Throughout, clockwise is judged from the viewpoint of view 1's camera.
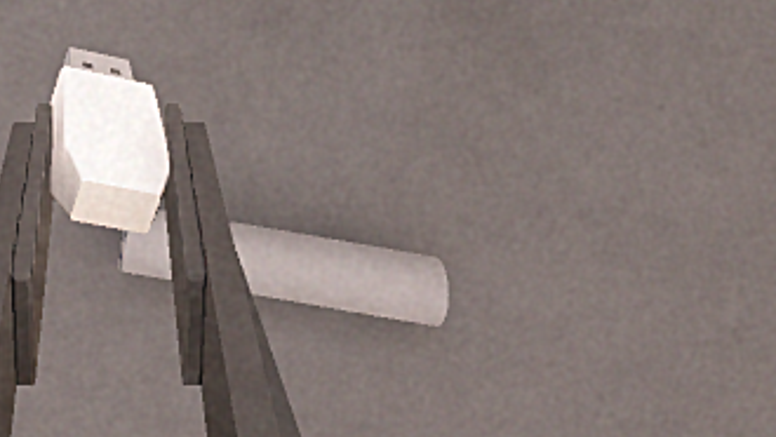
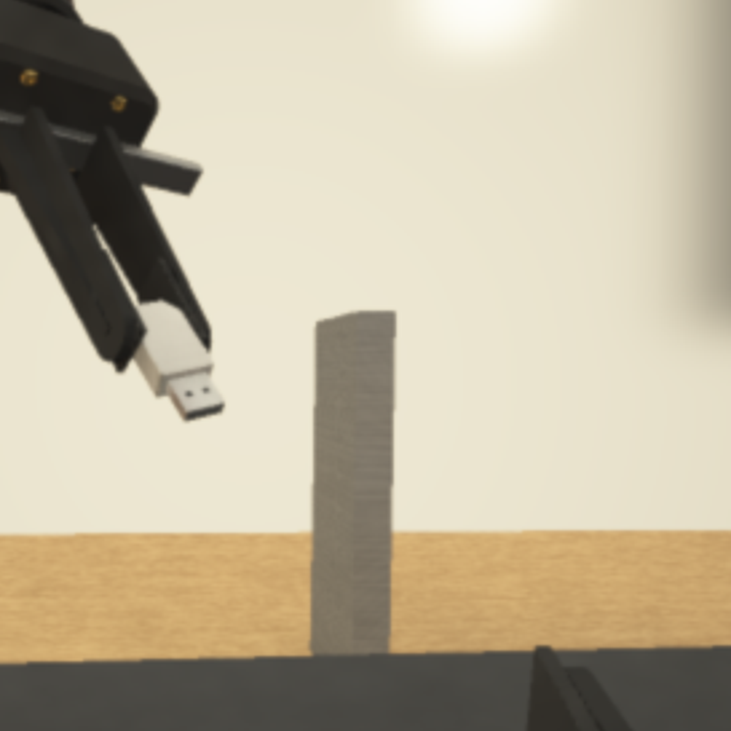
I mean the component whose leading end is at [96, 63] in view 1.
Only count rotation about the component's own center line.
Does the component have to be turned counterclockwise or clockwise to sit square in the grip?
Counterclockwise
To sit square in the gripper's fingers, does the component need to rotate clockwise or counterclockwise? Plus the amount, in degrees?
Counterclockwise, 16.5 degrees
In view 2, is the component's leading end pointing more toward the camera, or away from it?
Toward
